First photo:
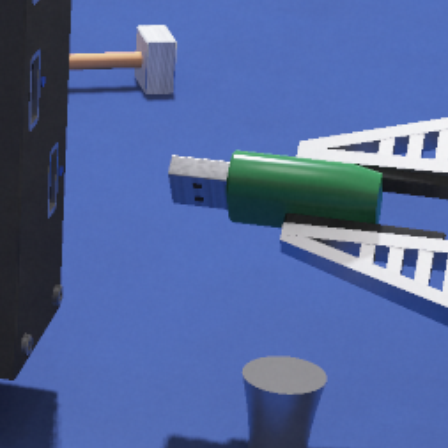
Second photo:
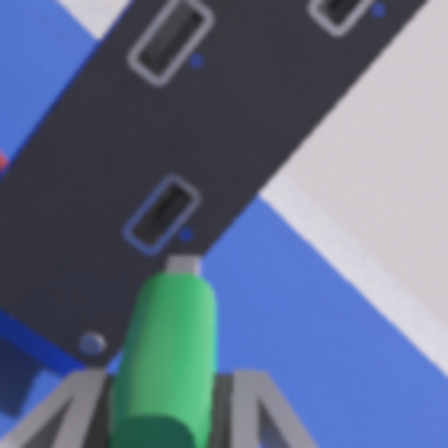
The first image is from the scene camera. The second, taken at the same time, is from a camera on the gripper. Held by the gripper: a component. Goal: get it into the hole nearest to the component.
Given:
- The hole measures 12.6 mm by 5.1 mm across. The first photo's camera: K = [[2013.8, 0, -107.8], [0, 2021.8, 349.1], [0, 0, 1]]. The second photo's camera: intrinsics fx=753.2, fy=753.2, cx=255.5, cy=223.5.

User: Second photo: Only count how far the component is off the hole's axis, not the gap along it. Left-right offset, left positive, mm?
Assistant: -6.3 mm

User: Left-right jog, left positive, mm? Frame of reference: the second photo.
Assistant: 6.3 mm

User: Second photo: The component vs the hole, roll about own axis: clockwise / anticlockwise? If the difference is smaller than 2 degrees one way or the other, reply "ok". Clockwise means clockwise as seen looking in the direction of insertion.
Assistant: anticlockwise

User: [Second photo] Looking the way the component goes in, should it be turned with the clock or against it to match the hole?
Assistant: With it

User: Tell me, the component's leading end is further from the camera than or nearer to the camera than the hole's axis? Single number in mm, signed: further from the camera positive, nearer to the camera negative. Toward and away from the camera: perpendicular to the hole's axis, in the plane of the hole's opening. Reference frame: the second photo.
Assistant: 2.6

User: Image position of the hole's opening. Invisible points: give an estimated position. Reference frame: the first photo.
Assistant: (53, 180)

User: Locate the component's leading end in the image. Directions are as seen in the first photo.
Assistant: (172, 179)

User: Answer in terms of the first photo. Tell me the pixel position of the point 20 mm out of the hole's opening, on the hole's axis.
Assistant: (150, 191)

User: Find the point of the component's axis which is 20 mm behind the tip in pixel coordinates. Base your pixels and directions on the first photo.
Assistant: (271, 191)

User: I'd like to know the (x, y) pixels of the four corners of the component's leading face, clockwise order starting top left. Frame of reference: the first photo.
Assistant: (171, 154), (176, 184), (172, 203), (167, 174)

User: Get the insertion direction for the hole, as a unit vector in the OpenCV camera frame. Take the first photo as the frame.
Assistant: [-0.95, -0.14, 0.29]

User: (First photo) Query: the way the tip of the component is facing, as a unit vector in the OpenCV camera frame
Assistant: [-0.95, -0.14, 0.29]

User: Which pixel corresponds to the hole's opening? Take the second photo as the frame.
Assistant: (161, 215)

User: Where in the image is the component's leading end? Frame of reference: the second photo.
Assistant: (184, 293)

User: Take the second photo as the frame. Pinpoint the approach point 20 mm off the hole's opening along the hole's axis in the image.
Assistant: (148, 260)

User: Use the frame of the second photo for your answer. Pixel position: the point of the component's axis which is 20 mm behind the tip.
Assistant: (173, 364)

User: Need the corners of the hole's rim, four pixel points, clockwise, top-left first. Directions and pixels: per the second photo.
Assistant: (172, 179), (195, 197), (151, 249), (128, 232)

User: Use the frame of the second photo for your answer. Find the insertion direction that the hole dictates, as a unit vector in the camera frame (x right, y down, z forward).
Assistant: [-0.02, -0.34, 0.94]

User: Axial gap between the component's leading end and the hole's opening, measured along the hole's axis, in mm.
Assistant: 23.0 mm

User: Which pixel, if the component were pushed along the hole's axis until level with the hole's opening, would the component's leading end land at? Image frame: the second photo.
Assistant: (194, 236)

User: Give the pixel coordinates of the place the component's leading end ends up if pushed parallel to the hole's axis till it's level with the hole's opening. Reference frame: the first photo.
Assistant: (61, 166)
